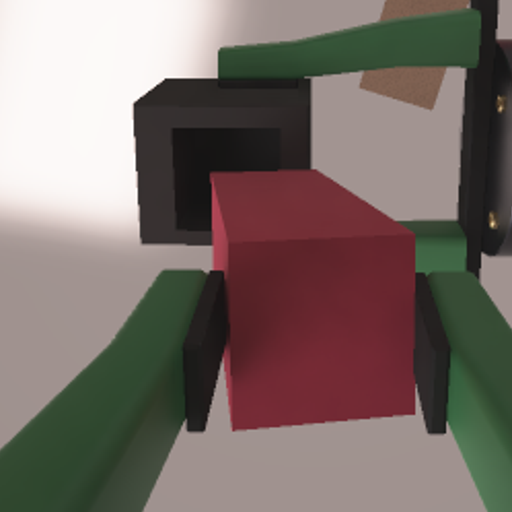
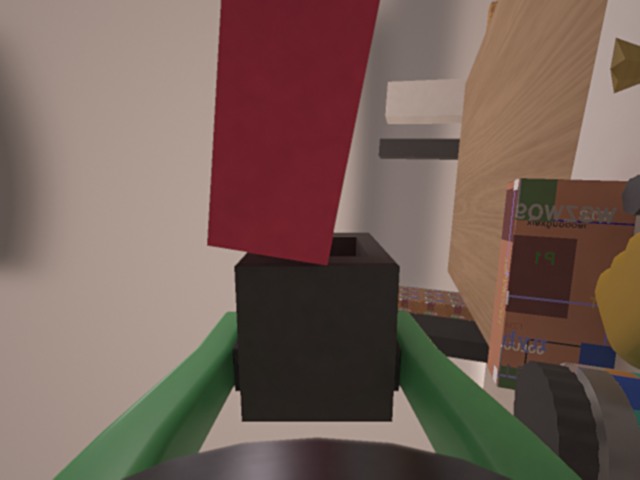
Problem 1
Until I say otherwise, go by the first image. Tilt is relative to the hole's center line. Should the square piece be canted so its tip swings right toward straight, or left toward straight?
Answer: Right

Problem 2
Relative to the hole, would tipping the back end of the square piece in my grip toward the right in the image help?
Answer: No

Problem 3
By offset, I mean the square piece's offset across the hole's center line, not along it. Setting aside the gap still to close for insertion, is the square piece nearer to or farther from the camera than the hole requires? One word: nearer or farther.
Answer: farther

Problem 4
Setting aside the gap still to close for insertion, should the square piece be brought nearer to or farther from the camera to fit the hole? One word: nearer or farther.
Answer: nearer

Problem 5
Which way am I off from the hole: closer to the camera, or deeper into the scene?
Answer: Deeper into the scene.

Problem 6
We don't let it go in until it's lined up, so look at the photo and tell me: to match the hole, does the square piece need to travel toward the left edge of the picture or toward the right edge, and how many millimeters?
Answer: Toward the left edge, 12.8 mm

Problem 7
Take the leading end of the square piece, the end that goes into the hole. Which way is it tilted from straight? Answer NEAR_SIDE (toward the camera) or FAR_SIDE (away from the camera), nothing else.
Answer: FAR_SIDE
